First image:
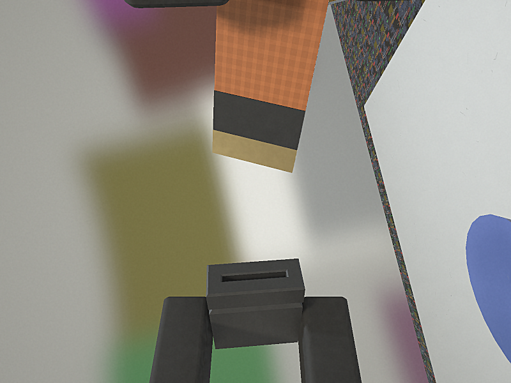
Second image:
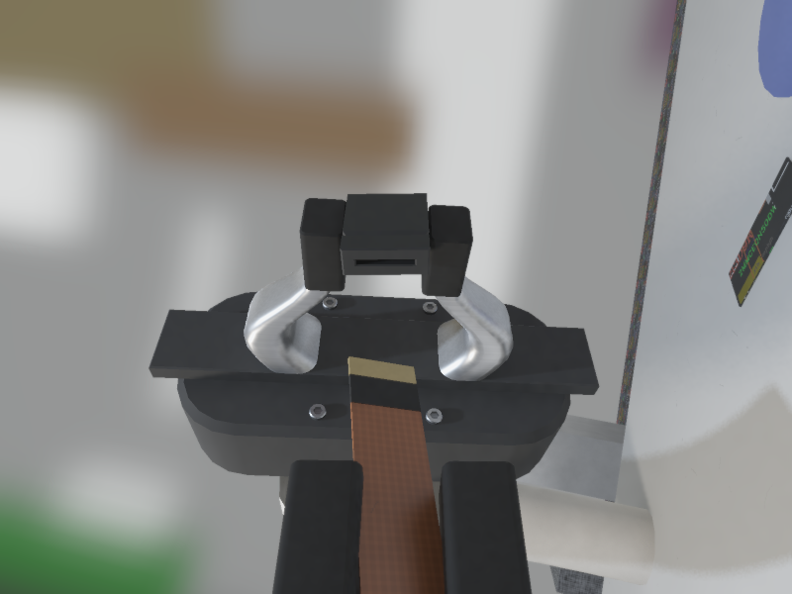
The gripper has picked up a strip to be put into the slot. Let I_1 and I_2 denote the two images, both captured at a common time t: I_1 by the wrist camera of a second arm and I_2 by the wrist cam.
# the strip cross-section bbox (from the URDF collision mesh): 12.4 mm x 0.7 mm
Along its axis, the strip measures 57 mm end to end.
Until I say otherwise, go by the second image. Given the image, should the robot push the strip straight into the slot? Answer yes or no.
No. Tilt the strip's rear end 6 deg left, pivoting on its tip. Turn it 21 deg counterclockwise, as seen from its rear end. Then slide it straight in.
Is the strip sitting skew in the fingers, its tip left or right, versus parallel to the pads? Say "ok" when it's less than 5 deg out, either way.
left
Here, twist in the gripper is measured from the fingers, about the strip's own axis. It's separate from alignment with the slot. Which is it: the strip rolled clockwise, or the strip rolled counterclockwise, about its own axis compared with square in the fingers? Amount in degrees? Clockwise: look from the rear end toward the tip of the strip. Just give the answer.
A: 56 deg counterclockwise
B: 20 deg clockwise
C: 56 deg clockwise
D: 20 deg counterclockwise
B
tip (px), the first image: (252, 161)
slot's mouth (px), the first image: (254, 275)
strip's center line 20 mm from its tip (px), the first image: (268, 18)
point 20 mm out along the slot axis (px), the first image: (252, 203)
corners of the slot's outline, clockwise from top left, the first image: (222, 275), (286, 270), (286, 276), (222, 280)
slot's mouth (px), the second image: (385, 262)
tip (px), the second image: (381, 363)
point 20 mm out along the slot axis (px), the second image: (382, 327)
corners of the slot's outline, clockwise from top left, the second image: (355, 260), (415, 260), (415, 264), (355, 265)
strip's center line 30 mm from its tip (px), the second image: (398, 522)
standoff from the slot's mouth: 28.8 mm
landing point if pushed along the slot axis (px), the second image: (385, 263)
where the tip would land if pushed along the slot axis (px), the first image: (254, 276)
